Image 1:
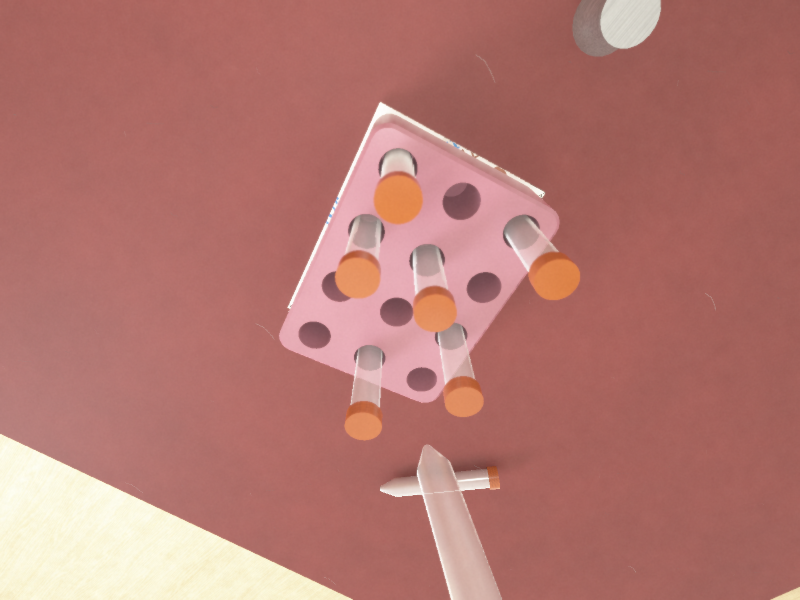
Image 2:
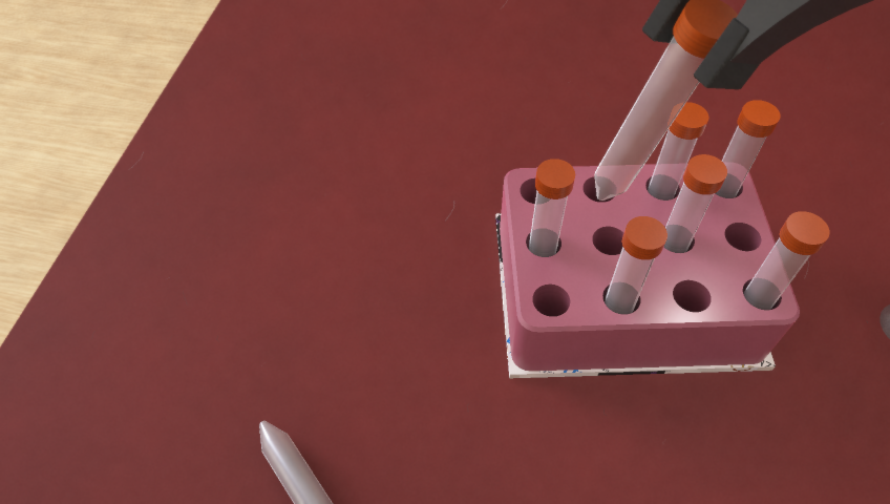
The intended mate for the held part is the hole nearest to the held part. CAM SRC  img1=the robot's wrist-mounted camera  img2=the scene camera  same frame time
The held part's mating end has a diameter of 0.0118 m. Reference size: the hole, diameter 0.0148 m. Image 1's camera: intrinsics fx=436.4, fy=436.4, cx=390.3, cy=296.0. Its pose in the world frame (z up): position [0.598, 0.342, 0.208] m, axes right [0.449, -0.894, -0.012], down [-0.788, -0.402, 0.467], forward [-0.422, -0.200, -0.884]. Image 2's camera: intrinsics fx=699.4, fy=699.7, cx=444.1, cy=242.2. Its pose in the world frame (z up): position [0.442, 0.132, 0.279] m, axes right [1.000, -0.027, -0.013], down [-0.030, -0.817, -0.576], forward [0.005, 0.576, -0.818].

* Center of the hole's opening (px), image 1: x=421, y=379
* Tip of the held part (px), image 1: x=426, y=447
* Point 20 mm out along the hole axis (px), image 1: x=424, y=408
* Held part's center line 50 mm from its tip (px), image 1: x=472, y=586
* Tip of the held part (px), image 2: x=601, y=197
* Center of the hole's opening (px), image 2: x=551, y=300
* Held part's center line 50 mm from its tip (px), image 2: x=662, y=98
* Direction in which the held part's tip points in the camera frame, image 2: [-0.14, 0.48, 0.86]
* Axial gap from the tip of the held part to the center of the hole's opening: 55 mm
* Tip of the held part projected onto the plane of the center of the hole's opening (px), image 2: x=577, y=283
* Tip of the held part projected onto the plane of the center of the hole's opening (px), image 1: x=419, y=356
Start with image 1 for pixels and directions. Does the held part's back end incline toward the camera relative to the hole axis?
Yes
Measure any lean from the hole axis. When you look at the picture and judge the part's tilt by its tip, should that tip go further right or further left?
The tip should go further right.
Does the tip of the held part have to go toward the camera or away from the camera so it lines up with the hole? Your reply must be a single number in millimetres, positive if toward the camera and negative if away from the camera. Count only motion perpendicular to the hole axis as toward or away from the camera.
-14
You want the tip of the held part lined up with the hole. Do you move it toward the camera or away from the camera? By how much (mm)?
Away, 14 mm
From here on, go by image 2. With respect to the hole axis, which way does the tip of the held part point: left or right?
Left
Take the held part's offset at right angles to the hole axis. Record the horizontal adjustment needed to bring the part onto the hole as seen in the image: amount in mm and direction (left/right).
8 mm left
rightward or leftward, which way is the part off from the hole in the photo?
rightward
